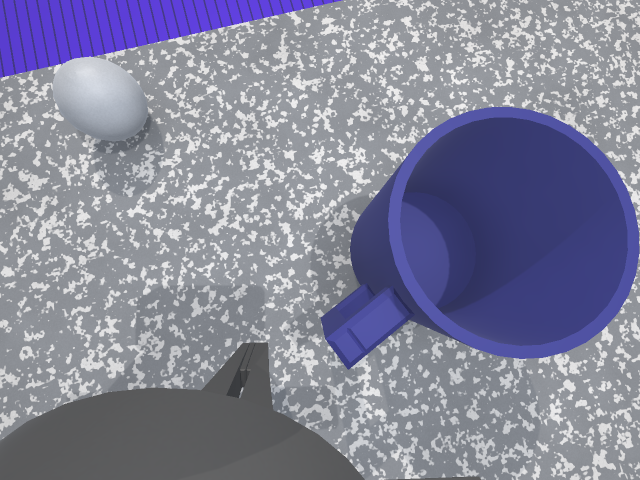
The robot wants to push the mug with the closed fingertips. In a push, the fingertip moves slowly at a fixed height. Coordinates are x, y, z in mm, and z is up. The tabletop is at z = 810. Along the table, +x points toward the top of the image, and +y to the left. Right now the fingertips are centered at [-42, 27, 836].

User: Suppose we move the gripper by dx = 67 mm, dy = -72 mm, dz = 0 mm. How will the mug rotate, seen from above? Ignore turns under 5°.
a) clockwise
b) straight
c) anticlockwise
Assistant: a

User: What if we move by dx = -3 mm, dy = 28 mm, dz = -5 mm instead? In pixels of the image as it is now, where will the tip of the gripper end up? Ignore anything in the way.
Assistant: [199, 354]

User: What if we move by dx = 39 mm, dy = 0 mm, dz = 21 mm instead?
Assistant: [248, 263]
